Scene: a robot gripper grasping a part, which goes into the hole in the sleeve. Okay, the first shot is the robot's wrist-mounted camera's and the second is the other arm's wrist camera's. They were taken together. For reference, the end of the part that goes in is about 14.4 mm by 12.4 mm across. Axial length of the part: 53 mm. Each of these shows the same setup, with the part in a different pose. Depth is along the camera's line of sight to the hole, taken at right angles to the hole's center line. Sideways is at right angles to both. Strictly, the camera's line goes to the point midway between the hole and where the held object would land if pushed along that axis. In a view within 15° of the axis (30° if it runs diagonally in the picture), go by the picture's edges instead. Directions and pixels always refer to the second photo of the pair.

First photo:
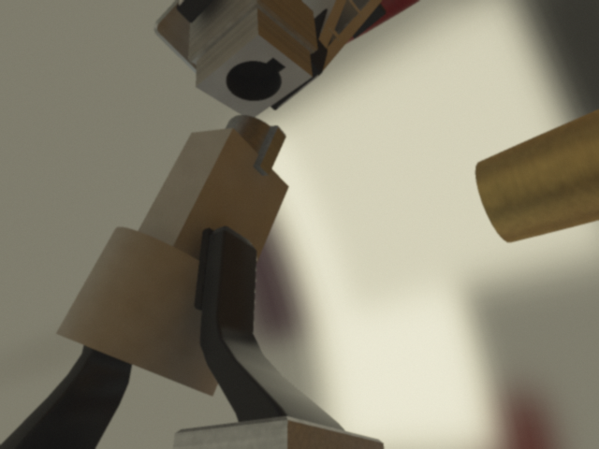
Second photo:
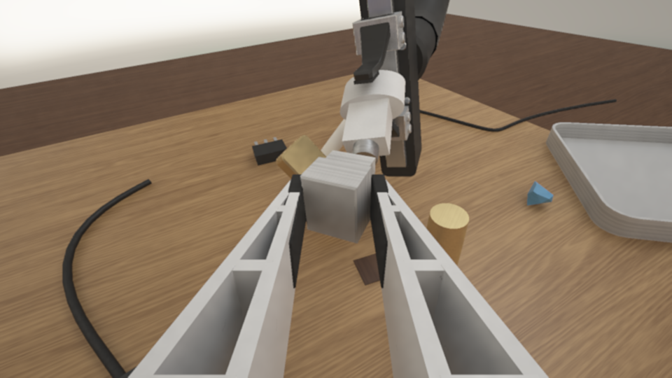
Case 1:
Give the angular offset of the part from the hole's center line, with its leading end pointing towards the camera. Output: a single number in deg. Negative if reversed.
-12

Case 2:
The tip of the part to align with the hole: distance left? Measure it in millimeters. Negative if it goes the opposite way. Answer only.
-1

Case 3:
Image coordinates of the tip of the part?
x=364, y=160

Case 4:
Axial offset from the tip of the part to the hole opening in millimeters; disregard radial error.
17 mm

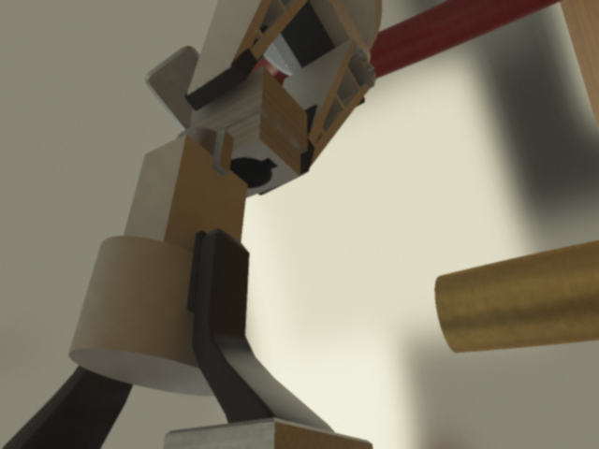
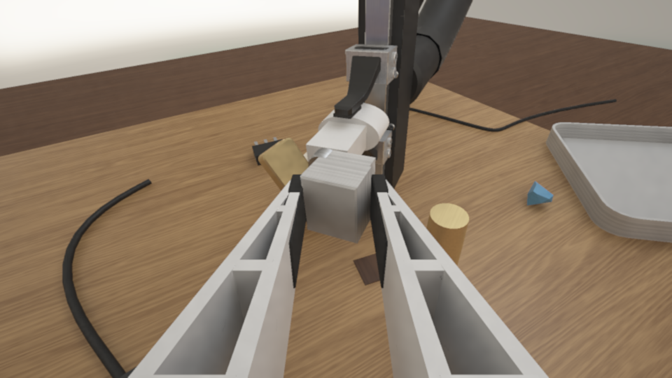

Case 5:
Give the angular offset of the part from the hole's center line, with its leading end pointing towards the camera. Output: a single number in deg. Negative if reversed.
0

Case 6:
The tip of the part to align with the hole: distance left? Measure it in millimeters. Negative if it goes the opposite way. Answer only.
-13

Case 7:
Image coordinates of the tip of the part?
x=320, y=168

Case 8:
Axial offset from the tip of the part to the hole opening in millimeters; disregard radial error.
2 mm

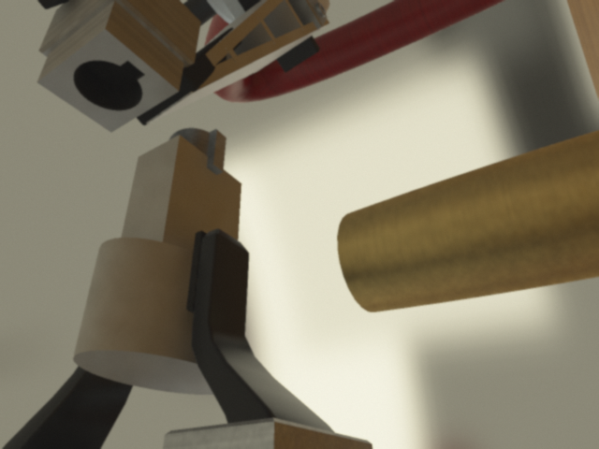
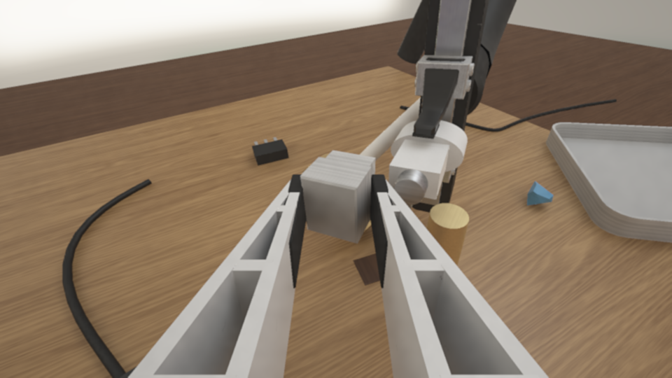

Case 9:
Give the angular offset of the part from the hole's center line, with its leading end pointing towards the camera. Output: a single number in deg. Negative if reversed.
1

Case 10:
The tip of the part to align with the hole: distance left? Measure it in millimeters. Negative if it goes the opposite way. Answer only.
22

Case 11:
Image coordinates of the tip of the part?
x=408, y=192

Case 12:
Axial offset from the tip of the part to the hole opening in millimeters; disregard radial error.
0 mm

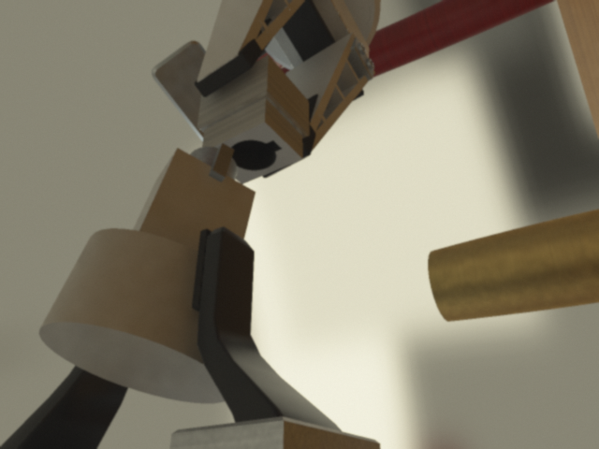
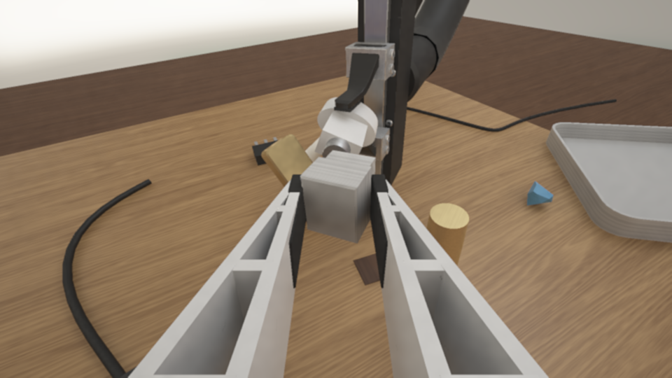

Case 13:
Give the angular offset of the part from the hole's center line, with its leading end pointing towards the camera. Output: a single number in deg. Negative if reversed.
9

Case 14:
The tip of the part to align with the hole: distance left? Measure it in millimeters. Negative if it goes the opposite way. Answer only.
-12

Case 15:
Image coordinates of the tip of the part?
x=334, y=156

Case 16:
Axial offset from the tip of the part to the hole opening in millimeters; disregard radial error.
13 mm
